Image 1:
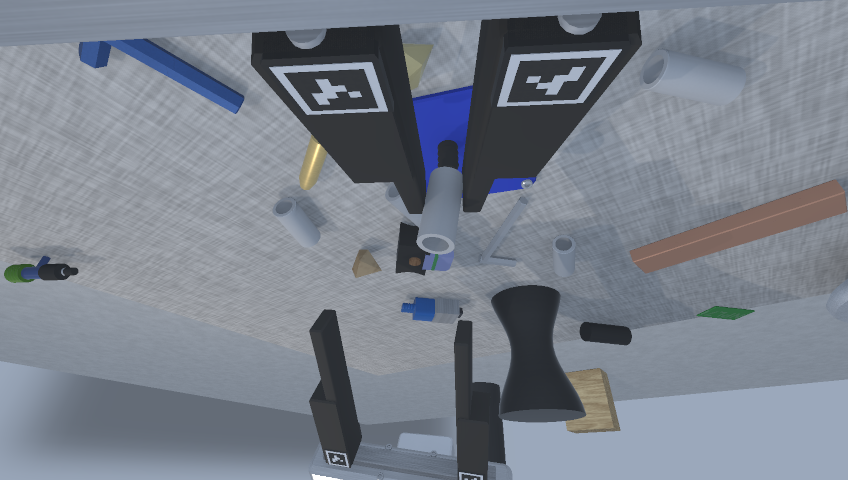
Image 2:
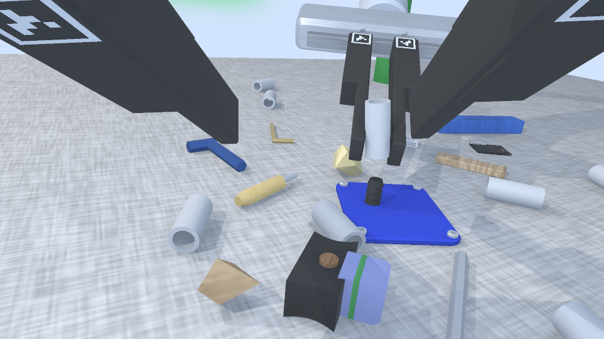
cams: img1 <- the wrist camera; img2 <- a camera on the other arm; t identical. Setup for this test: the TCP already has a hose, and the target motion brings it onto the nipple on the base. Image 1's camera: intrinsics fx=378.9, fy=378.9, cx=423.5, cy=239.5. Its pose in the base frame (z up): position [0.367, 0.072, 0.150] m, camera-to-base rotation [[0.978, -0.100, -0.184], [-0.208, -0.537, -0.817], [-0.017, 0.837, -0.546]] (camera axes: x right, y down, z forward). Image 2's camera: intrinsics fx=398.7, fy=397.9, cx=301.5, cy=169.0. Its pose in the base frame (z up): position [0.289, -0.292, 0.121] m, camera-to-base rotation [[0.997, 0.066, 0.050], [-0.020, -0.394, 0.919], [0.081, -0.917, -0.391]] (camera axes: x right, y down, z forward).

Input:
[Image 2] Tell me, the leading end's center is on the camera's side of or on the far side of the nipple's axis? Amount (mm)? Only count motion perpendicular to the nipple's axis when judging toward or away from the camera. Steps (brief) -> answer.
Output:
Image 2: leading end at (377,155), nipple at (376,179)
Image 1: leading end at (447,178), nipple at (448,171)
Let g be the gap along the axis, d the offset away from image 2's camera, and s the offset to the right in image 2
s ≈ -1.7 mm
In image 2 it looks 15.1 mm out along the axis: 0.92 g + 0.39 d = 15.1
In image 1 it looks 3.1 mm out along the axis: 0.73 g - 0.68 d + 0.08 s = 3.1
Solving: g = 12.7 mm, d = 8.8 mm
Final answer: Far side, 8.8 mm

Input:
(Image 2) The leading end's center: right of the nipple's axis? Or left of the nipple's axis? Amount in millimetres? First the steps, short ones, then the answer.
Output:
Leading end at (377,155), nipple at (376,179)
Gap along the axis ≈ 12.7 mm
Pushed straight on, it lands at (374,173)
Its miss has a component of 2.6 px left
Scale that way ≈ 1.58 px/mm
Offset = 2.6 / 1.58 = 1.6 mm
Final answer: Left, 1.6 mm

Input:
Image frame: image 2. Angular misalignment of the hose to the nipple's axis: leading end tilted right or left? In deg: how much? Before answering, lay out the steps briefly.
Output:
Leading end at (377,155)
30 mm back along its center line: (377,109)
If it were straight, that would be at (385,110)
The difference has a component of 7.3 px left
At about 1.66 px/mm, that's 7.3 / 1.66 = 4.4 mm
Its tail end leans asin(4.4 / 30) = 8° that way, so its leading end points right
Final answer: Right, 8°

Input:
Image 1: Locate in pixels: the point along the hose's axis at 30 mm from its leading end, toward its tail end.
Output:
(437,233)

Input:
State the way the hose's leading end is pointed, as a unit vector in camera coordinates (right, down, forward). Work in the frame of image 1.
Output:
[0.16, -0.84, 0.52]

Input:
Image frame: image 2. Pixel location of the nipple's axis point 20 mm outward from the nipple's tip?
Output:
(381,149)

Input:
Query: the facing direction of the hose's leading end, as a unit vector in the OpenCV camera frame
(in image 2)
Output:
[0.07, 0.92, 0.39]

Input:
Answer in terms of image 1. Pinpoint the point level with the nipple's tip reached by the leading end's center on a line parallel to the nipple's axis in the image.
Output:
(446,158)

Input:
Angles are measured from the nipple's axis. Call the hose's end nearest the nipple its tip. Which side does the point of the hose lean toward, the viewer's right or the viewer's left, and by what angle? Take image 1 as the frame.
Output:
The viewer's right, 9°

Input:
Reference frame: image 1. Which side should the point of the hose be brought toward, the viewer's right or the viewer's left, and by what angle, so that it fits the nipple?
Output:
The viewer's left, 9°
